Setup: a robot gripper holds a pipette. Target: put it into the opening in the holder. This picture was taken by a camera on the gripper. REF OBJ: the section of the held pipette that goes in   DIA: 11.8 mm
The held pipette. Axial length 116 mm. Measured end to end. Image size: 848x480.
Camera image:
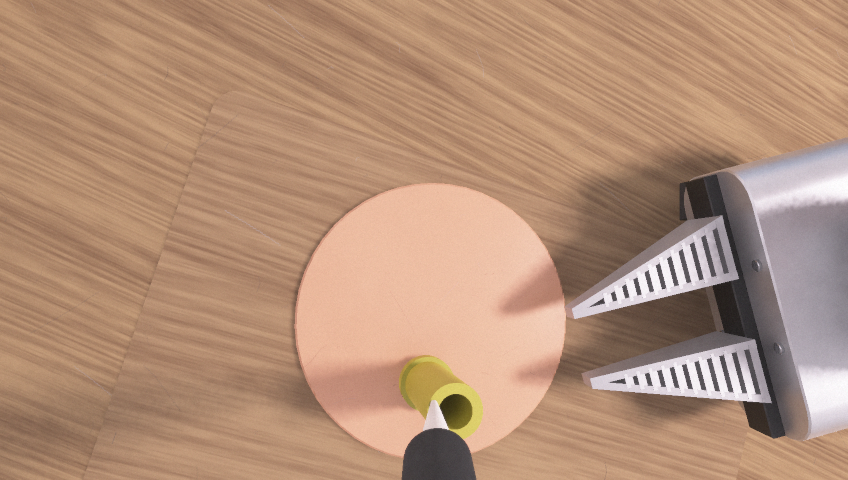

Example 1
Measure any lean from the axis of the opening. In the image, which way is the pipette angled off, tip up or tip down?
Tip up

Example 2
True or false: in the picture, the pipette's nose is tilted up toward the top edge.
True

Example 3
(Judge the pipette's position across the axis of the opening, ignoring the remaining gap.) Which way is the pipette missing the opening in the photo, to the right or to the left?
It's missing it to the left.

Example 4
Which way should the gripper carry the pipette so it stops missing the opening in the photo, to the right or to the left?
It should carry it to the right.

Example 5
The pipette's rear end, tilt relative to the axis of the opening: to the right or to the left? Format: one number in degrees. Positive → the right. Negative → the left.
-10

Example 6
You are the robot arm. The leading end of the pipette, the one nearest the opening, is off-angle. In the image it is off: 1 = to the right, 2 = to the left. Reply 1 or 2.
1

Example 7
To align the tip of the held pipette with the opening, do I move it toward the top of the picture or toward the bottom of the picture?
Down

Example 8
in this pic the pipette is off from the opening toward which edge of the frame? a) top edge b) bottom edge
a

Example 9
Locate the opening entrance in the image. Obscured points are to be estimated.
(455, 411)

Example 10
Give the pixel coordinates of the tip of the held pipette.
(433, 403)

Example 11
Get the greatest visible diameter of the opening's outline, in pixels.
36 px

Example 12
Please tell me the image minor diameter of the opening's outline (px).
34 px

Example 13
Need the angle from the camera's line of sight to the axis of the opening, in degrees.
18°

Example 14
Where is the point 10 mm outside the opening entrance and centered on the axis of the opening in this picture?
(462, 418)

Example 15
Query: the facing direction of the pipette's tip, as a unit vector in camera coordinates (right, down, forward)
[-0.01, -0.03, 1.00]

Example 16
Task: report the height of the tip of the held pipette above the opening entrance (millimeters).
0 mm

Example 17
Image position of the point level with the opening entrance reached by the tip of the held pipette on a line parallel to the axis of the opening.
(433, 403)

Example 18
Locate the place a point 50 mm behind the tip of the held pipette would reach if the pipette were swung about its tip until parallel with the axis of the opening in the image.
(470, 443)
